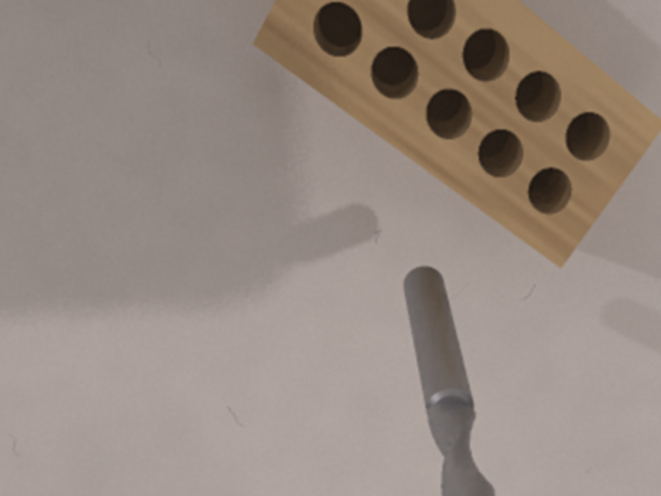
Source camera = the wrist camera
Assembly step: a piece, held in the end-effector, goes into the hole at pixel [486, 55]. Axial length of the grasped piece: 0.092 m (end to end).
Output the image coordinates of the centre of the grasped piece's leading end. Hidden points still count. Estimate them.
(423, 283)
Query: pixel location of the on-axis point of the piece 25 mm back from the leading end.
(438, 355)
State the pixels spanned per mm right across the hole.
5.8
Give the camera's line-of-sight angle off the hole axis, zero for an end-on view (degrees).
7
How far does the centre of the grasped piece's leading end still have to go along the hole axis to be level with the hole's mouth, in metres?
Unclear from nearly end-on: about 0.0000 to 0.0170 m. A look from the side would settle it.
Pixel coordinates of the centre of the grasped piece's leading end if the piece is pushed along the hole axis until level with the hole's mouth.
(421, 273)
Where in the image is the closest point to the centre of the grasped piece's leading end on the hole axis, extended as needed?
(490, 58)
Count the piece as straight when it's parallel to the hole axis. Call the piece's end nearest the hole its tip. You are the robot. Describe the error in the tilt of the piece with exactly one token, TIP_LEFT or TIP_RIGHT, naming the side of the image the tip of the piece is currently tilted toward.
TIP_LEFT
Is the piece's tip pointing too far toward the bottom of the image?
No
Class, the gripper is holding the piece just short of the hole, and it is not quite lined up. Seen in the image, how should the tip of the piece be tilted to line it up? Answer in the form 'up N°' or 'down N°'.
down 13°
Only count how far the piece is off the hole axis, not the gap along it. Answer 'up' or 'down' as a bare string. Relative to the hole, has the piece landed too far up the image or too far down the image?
down
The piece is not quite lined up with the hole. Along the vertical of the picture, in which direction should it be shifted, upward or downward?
Upward
